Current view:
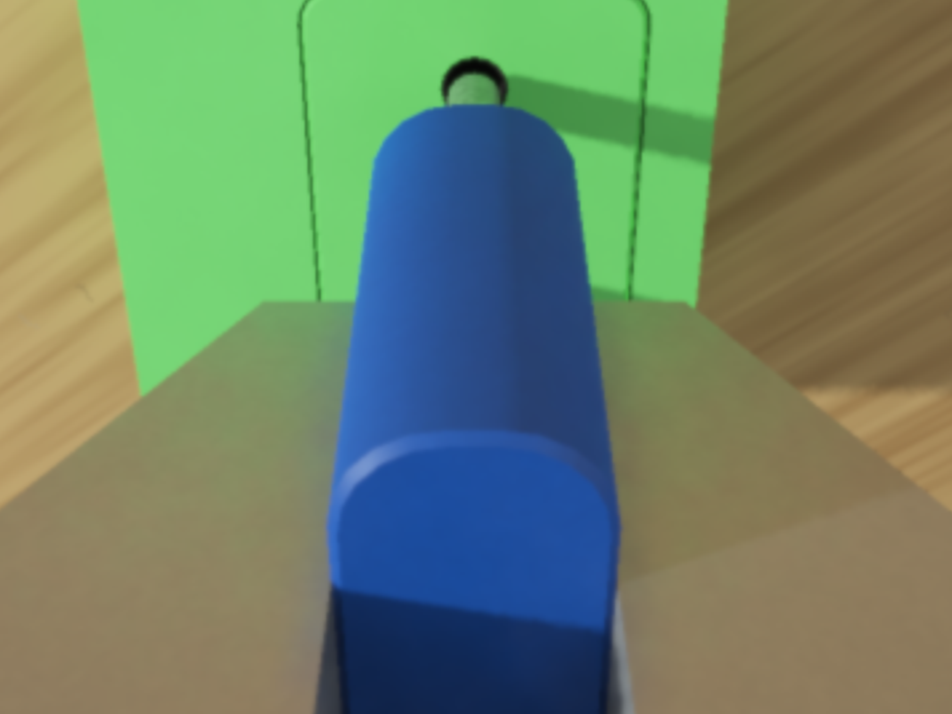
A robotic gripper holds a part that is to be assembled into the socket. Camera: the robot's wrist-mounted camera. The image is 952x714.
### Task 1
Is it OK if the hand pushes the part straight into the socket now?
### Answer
Yes. It's lined up and straight, so guide it straight in.
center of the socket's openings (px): [474, 187]
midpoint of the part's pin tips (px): [474, 195]
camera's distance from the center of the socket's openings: 12.8 cm
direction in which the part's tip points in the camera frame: [0.00, -0.57, 0.82]
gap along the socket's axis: 1.2 mm
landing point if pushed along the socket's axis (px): [474, 189]
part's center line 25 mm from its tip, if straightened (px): [474, 351]
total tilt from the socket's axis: 0.6°
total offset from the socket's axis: 0.1 mm
